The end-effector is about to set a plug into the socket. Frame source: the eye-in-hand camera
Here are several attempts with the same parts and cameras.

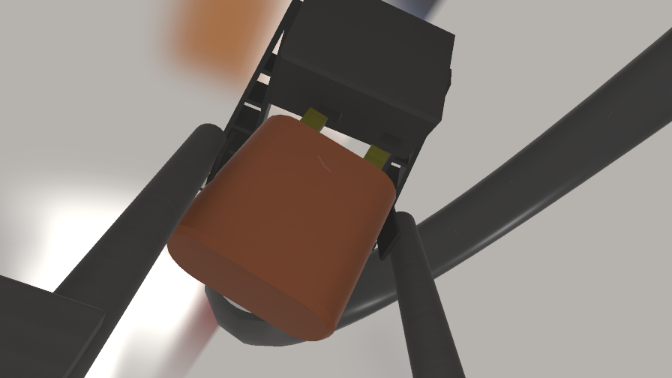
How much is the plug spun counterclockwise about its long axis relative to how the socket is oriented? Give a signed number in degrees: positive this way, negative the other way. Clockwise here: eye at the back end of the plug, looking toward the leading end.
2
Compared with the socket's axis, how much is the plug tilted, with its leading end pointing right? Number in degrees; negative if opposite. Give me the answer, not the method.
11
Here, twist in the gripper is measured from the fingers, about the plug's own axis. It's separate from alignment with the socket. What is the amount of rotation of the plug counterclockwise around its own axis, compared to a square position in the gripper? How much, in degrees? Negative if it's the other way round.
6

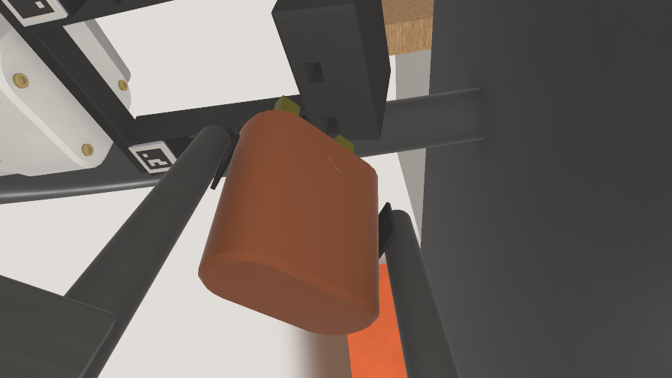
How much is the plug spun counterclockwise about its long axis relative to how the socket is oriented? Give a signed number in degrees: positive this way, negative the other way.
36
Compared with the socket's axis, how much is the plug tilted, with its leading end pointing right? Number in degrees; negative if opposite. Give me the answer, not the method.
-6
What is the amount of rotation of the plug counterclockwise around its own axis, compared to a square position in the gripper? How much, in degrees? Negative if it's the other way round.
-16

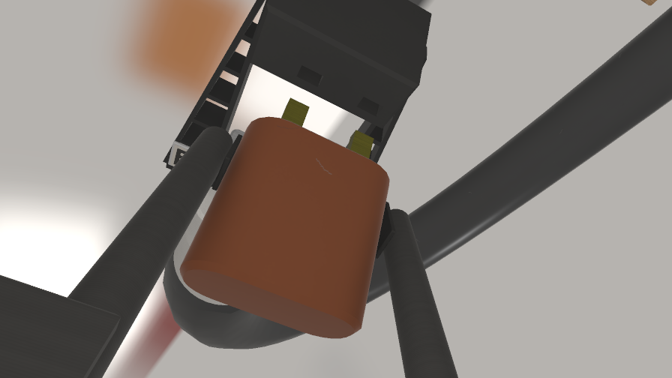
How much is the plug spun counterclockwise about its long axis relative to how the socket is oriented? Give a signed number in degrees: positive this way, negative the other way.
0
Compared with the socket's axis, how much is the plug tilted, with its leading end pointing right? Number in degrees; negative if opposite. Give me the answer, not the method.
0
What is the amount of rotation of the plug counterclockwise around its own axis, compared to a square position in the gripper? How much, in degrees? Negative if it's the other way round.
0
